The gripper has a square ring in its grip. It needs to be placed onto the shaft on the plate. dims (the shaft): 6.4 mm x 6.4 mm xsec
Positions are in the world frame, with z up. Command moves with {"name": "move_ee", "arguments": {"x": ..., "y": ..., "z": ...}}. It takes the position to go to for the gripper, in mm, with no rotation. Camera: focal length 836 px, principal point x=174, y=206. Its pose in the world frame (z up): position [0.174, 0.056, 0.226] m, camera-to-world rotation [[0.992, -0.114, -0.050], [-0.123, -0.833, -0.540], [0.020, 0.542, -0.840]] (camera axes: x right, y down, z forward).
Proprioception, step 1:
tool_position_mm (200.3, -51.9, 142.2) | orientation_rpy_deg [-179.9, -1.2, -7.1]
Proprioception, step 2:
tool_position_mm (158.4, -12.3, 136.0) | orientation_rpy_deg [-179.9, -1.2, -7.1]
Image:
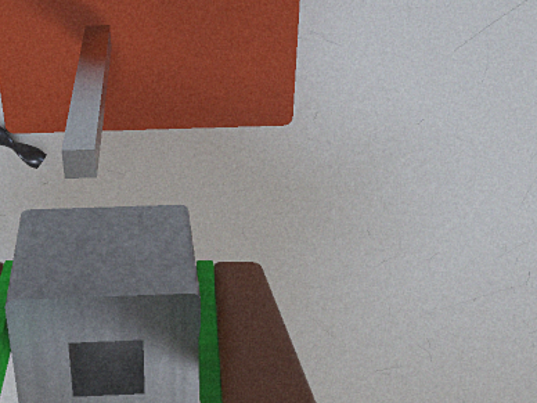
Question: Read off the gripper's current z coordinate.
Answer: 136.0 mm
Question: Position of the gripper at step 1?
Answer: (200.3, -51.9, 142.2)
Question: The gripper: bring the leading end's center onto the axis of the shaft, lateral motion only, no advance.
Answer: {"name": "move_ee", "arguments": {"x": 149.0, "y": -20.8, "z": 136.0}}
